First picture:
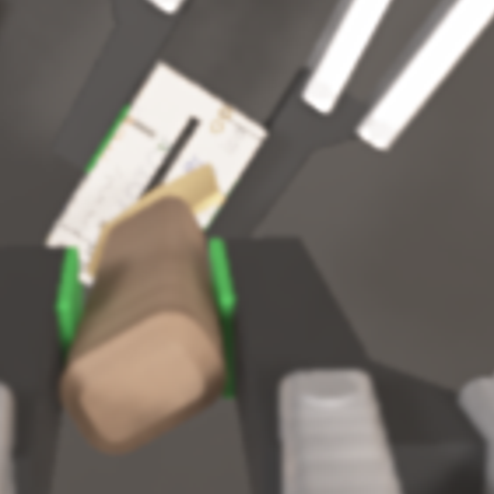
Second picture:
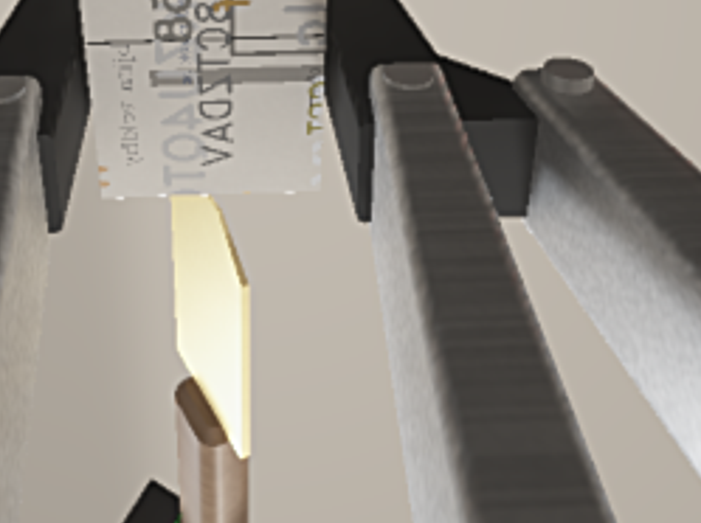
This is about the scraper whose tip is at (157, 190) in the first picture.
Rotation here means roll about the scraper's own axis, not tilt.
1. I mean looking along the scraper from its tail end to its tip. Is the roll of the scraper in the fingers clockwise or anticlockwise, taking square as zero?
anticlockwise

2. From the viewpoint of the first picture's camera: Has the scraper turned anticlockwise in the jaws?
yes

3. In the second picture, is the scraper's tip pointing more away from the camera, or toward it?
toward

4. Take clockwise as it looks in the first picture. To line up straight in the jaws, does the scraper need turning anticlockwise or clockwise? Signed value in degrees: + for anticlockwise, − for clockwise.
-29.3
